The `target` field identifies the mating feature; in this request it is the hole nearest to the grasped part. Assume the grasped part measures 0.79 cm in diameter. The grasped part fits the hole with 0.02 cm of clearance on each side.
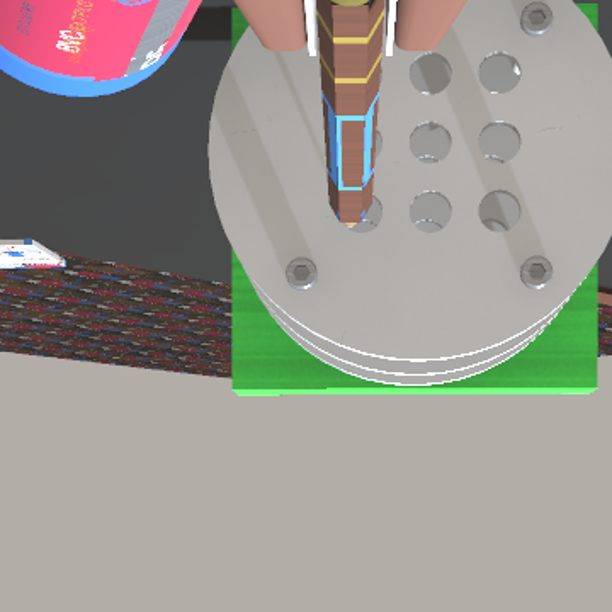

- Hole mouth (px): (361, 212)
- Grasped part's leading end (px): (350, 225)
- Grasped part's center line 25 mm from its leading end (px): (350, 191)
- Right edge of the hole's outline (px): (382, 211)
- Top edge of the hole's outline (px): (361, 190)
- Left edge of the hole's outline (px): (340, 212)
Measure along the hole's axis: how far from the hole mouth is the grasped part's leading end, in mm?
Hard to tell when looking along the axis: roughly 0 to 10 mm. A side view would settle it.
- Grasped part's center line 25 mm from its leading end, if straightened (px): (346, 191)
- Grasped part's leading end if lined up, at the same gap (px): (361, 211)
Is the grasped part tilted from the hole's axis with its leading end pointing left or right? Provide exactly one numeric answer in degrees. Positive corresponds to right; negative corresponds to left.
-2
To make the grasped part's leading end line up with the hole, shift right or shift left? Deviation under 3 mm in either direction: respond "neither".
neither
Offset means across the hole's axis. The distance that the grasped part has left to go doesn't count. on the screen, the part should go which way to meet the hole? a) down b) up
b
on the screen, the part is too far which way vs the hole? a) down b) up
a
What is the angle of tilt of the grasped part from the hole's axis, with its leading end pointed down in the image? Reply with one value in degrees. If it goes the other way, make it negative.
0
